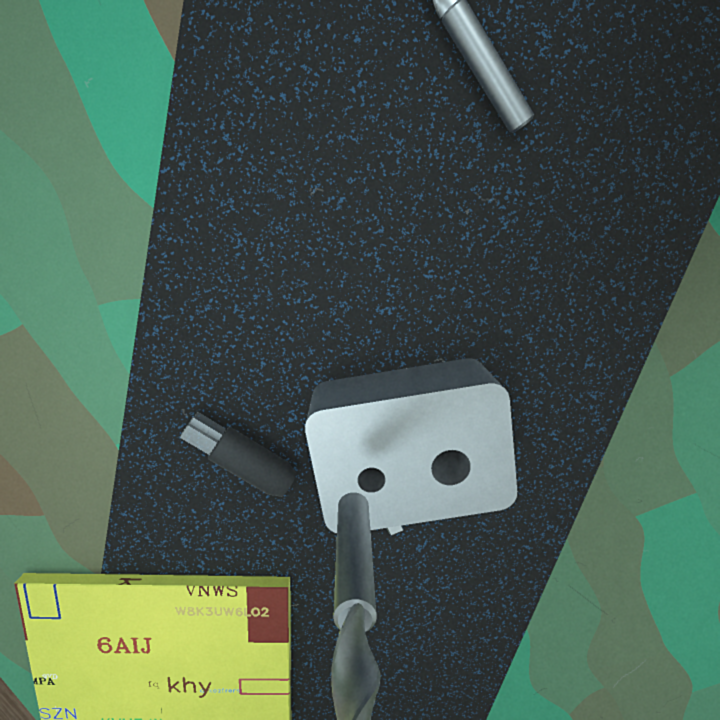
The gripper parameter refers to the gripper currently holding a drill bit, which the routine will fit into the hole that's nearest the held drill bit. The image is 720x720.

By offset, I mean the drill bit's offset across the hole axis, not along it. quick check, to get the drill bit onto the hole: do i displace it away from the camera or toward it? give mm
away from the camera, 8 mm
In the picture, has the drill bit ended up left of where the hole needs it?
Yes
